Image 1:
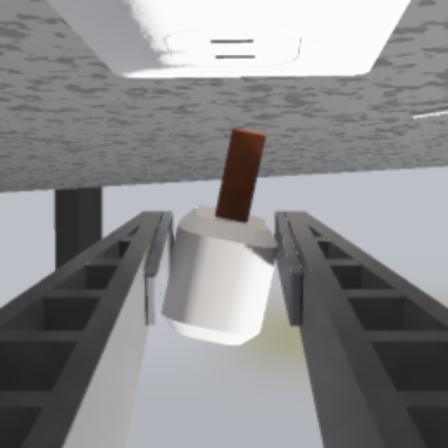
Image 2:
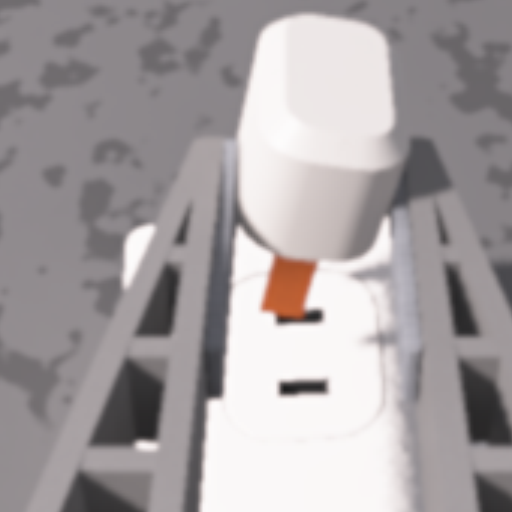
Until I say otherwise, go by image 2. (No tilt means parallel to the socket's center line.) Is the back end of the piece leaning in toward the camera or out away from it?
away
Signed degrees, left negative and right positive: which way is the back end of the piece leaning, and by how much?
+12°
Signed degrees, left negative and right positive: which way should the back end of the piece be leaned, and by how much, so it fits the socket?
-12°
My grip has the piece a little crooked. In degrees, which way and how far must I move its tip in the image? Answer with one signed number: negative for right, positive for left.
-12°
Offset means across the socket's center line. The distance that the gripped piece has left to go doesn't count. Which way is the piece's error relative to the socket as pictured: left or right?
Left
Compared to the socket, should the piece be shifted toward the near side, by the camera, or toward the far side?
Toward the near side, 3.3 mm.
